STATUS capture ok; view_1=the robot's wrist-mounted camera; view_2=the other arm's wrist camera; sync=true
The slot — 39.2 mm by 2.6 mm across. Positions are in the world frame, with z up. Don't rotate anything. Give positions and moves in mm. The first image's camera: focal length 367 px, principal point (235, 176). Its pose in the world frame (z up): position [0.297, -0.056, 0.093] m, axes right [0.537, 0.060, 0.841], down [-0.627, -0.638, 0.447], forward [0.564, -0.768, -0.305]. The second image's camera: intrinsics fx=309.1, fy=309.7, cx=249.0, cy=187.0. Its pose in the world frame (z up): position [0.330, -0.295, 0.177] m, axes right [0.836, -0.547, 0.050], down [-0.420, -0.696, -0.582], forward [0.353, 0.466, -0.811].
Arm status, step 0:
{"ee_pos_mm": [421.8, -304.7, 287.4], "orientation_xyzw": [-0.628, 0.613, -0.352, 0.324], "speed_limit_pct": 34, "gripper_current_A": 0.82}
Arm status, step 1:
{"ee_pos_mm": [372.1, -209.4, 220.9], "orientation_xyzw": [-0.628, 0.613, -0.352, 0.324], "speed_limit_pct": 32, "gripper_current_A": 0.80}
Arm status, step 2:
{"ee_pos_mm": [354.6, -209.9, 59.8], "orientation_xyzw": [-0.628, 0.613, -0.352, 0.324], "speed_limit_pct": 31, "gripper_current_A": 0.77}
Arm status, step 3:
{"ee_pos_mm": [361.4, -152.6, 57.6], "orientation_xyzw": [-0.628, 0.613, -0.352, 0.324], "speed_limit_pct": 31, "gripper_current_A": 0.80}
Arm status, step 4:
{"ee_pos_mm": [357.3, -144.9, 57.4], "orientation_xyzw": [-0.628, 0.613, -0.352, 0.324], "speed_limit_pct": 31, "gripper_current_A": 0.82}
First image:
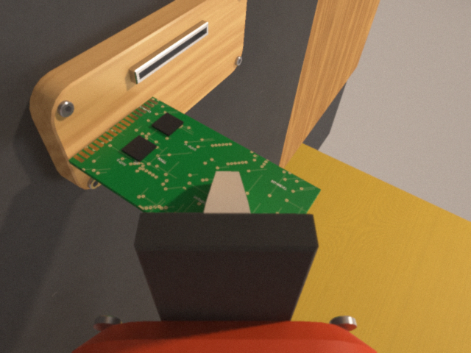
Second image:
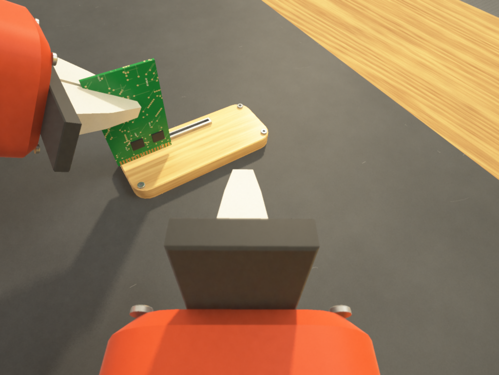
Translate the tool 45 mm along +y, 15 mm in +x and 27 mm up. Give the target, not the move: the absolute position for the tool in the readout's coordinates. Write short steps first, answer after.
Now at [357.3, -144.9, 57.4]
Move by [15.0, 45.0, 27.0]
x: 357.3 + 15.0 = 372.3
y: -144.9 + 45.0 = -99.9
z: 57.4 + 27.0 = 84.4
Final answer: [372.3, -99.9, 84.4]

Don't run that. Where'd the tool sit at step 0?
[421.8, -304.7, 287.4]
